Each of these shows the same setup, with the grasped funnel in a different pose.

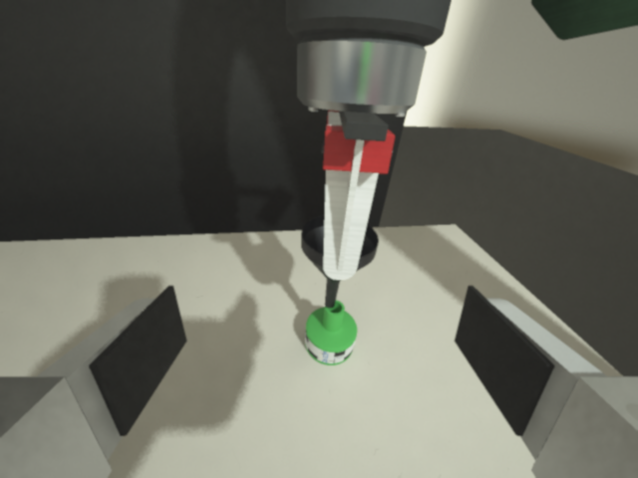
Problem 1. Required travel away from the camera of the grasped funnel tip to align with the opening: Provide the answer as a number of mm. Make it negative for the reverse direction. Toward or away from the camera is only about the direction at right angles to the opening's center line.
0

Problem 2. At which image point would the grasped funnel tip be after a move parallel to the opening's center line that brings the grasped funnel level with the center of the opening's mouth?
(329, 306)

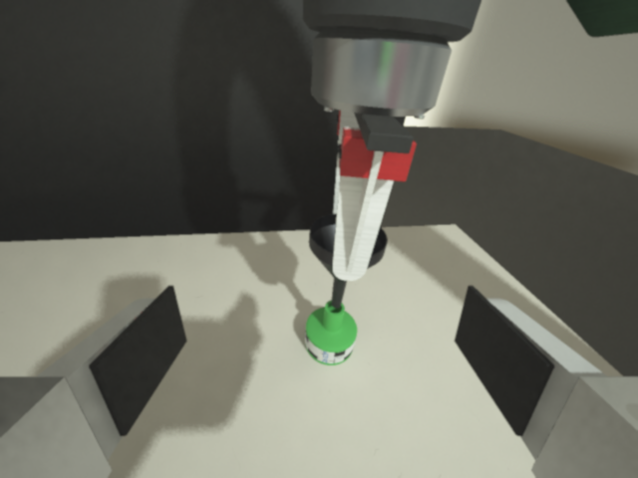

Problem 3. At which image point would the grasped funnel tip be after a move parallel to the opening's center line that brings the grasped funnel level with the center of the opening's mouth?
(335, 307)

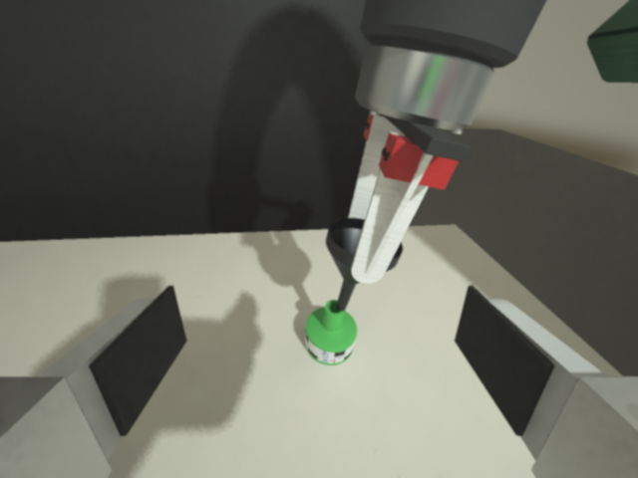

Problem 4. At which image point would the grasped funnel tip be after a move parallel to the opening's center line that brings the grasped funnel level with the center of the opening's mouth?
(340, 308)

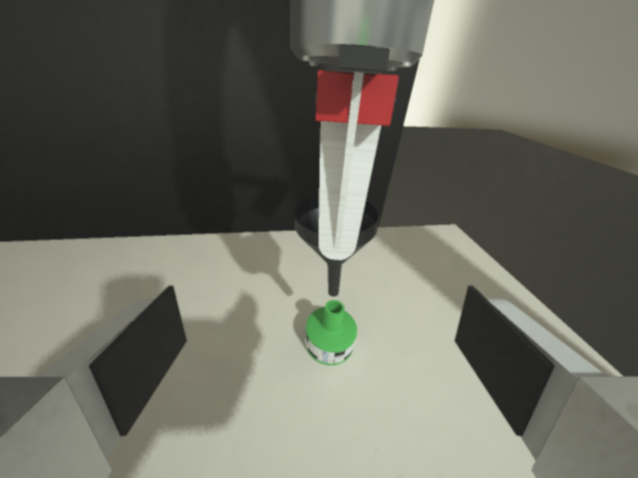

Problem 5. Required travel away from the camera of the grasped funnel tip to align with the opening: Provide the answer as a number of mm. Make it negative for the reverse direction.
+5

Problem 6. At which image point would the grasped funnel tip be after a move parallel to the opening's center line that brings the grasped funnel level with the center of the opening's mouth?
(330, 310)
